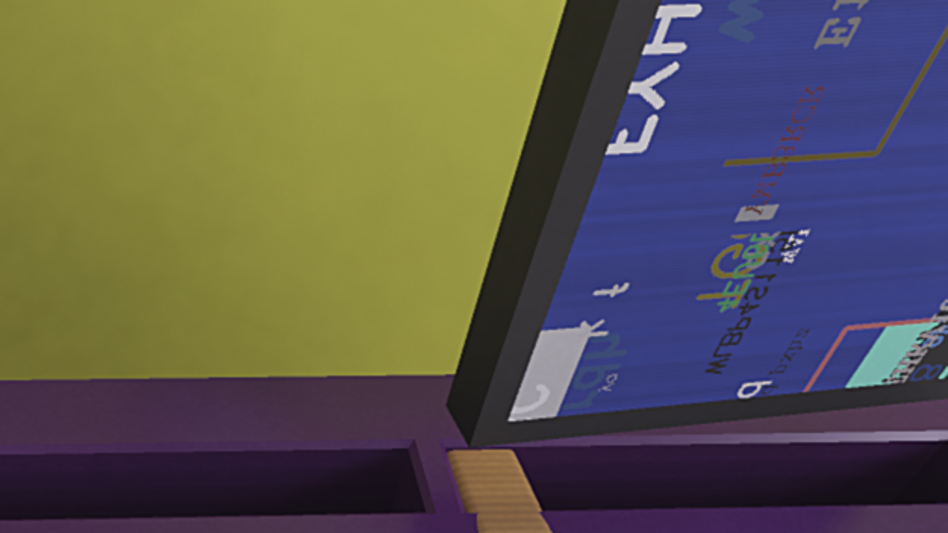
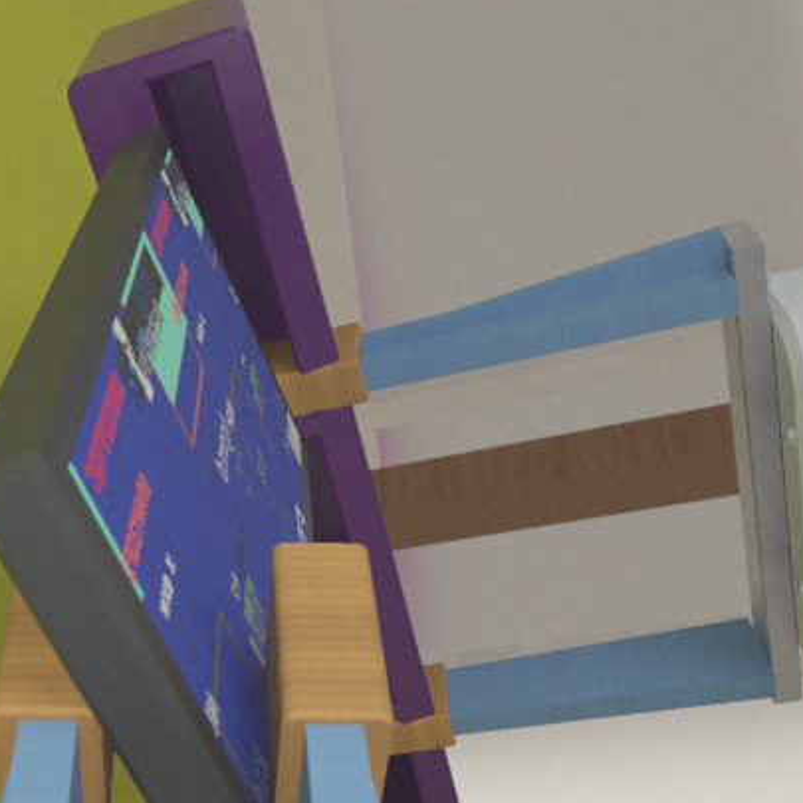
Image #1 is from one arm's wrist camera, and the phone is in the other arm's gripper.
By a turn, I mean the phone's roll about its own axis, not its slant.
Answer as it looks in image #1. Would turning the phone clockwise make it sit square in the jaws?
yes
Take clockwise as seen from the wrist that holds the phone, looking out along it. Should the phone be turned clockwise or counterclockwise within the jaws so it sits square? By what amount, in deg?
25.2 degrees clockwise
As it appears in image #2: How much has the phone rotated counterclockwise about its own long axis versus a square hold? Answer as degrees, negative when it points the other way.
25.2
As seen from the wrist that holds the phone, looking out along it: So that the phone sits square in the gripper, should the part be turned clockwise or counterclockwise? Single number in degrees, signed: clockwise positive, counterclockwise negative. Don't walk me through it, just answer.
25.2
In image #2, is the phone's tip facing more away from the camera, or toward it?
away
